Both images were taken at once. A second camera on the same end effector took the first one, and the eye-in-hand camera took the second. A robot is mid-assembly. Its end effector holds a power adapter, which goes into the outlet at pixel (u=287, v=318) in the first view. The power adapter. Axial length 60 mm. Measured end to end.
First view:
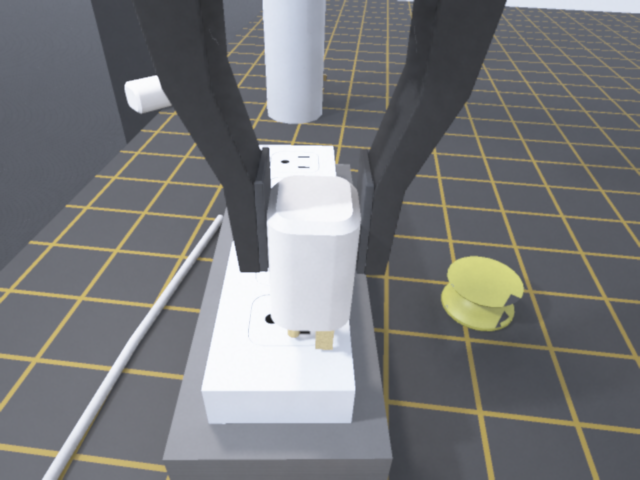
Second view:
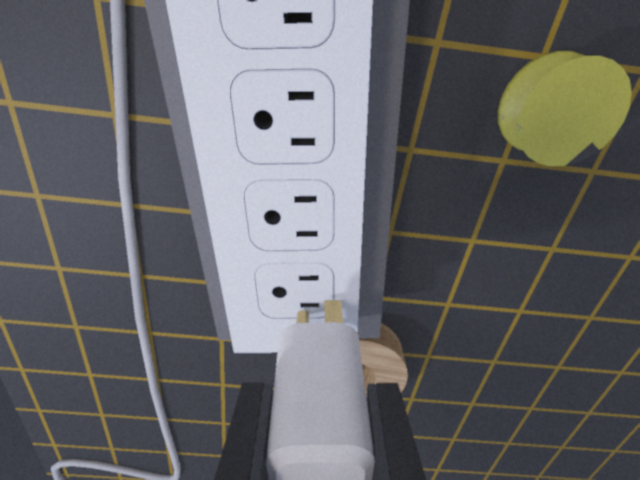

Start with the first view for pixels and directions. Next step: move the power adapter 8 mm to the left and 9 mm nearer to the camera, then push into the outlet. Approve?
No. That move goes the wrong way. Move the power adapter 8 mm to the left and 9 mm further from the camera. Then guide it straight in.

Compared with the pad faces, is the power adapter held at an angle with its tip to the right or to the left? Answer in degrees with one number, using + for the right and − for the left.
-0.6
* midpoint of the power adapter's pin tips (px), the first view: (309, 334)
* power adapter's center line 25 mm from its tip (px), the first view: (311, 285)
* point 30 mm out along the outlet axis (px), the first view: (286, 258)
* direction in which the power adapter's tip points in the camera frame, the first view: [-0.04, 0.78, 0.63]
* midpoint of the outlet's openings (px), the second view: (295, 292)
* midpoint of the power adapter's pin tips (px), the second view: (318, 313)
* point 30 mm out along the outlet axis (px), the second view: (289, 355)
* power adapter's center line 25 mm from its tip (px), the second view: (319, 368)
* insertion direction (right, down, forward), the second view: [0.00, -0.52, 0.85]
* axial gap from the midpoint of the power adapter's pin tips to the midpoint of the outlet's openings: 2 mm
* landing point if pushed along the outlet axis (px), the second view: (318, 310)
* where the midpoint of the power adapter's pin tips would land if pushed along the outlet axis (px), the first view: (309, 337)
